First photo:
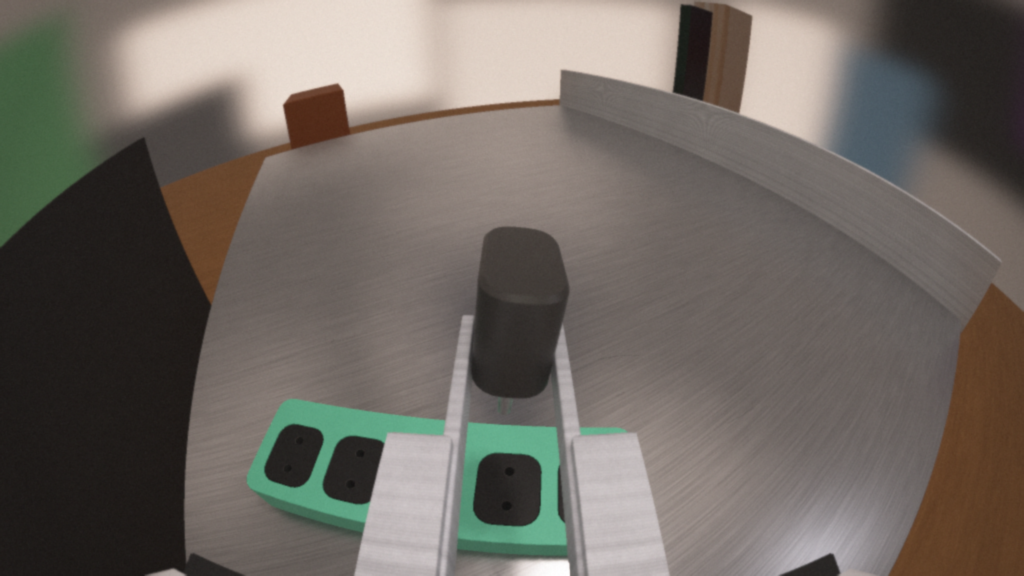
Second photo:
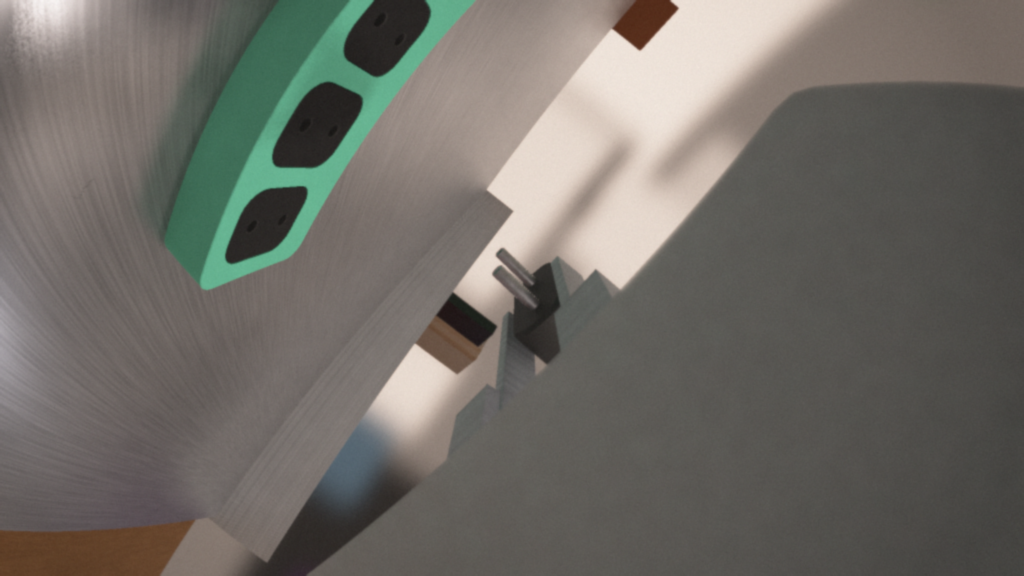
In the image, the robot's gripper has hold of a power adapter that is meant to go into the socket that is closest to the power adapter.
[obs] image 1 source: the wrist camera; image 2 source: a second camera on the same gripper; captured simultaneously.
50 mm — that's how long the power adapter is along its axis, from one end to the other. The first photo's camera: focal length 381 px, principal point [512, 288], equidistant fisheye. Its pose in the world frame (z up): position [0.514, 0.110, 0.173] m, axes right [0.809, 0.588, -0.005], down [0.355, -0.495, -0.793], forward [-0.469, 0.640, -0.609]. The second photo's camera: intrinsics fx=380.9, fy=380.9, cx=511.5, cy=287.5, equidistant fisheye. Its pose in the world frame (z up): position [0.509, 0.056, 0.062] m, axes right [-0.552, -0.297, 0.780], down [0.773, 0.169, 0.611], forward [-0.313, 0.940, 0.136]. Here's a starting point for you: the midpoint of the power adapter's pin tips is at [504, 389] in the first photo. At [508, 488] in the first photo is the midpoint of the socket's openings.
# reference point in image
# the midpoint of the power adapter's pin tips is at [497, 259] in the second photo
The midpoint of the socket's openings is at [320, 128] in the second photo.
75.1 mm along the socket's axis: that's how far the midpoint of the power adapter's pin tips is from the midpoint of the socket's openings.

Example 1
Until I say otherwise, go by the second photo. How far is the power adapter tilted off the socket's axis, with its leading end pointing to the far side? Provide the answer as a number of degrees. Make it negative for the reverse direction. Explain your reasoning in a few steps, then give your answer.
Leading end at [497, 259]
20 mm back along its center line: [539, 299]
If it were straight, that would be at [544, 296]
The difference has a component of 1.6 px to the far side
At about 0.64 px/mm, that's 1.6 / 0.64 = 2.5 mm
Its tail end leans asin(2.5 / 20) = 7° that way, so its leading end points to the near side
Final answer: -7

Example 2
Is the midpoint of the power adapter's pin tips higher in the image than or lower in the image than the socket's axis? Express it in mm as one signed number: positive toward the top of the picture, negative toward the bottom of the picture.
1.8

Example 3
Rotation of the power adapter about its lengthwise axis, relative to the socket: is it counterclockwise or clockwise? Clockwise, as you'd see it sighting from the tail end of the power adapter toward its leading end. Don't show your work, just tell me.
Counterclockwise

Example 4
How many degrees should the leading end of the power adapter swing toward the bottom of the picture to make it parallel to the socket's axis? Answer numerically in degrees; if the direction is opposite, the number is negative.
5

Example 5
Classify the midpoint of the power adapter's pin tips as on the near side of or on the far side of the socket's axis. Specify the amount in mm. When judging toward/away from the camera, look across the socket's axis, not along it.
4.8 mm to the far side

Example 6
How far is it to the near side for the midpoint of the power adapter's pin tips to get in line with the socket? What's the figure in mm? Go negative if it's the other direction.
4.8
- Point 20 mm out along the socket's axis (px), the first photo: [507, 471]
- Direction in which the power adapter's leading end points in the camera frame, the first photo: [-0.11, 0.84, 0.52]
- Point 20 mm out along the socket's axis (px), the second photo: [361, 160]
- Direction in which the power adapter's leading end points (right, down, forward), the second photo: [-0.71, -0.66, -0.26]
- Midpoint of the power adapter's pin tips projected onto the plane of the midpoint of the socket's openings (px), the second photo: [329, 128]
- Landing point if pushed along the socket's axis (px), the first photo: [507, 478]

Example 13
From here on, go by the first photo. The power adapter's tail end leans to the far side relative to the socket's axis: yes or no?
Yes
